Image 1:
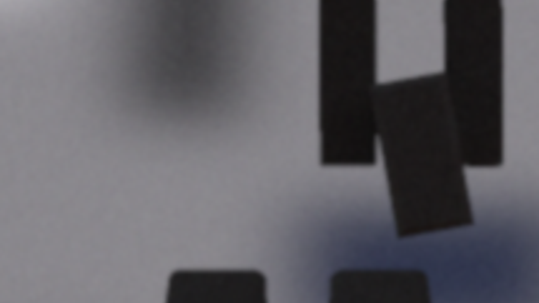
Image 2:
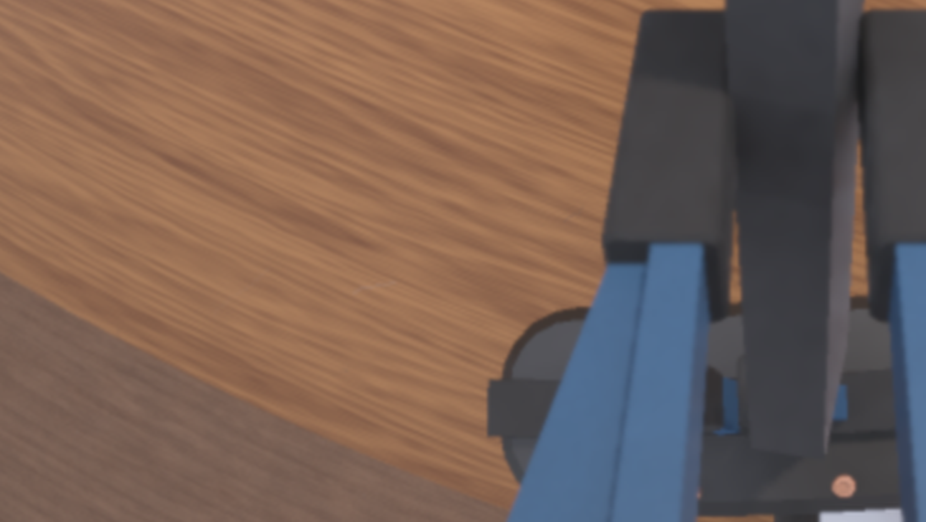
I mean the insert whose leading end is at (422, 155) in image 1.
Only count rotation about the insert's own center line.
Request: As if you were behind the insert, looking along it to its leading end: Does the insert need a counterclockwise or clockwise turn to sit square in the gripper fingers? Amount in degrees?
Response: Counterclockwise, 10.6°
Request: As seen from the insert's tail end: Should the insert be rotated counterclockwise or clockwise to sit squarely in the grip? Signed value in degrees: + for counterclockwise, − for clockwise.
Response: 10.6
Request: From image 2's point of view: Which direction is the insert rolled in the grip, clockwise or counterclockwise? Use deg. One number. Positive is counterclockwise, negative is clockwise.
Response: -10.6
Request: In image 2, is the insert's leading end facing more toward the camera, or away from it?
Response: Away
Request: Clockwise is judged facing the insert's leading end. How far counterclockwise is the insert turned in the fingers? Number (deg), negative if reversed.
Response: 10.6
